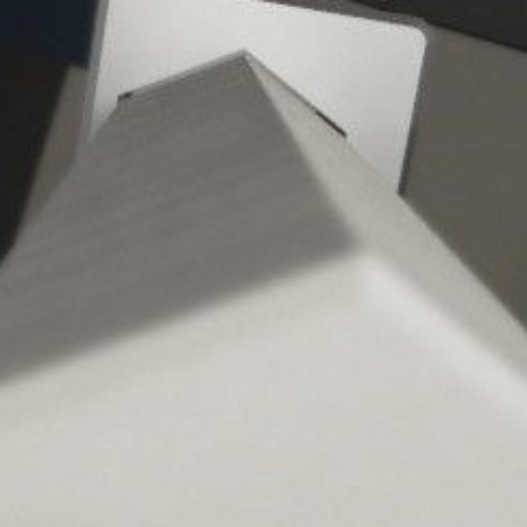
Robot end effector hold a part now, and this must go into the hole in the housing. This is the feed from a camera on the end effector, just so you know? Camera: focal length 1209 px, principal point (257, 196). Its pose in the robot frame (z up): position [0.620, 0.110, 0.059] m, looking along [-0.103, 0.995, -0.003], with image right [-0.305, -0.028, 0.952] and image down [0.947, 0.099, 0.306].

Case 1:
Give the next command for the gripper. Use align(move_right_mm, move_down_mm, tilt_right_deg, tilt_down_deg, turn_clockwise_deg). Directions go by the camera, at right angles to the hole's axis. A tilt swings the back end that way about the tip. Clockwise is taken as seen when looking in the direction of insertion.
align(0.0, -0.3, 0, 0, 0)
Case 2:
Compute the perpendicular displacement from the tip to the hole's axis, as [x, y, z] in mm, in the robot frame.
[-0.3, -0.1, 0.0]
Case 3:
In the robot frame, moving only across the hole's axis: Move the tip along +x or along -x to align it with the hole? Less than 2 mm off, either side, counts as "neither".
neither
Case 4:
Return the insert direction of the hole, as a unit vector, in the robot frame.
[-0.25, 0.96, -0.10]
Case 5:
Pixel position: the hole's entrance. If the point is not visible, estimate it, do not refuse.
(222, 179)
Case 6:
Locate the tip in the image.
(222, 182)
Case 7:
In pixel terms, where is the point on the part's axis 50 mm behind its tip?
(229, 251)
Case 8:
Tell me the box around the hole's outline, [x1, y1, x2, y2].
[100, 54, 343, 301]
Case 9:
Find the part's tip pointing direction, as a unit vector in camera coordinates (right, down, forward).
[-0.04, -0.17, 0.98]
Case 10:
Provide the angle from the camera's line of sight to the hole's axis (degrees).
9°
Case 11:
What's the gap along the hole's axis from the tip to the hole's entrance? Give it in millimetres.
Hard to tell when looking along the axis: roughly 0 to 17 mm. A look from the side would settle it.
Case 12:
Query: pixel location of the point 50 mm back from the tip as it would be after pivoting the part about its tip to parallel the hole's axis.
(229, 251)
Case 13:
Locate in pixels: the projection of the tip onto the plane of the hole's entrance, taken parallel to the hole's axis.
(222, 181)
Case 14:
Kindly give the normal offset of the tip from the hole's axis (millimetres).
0.3 mm
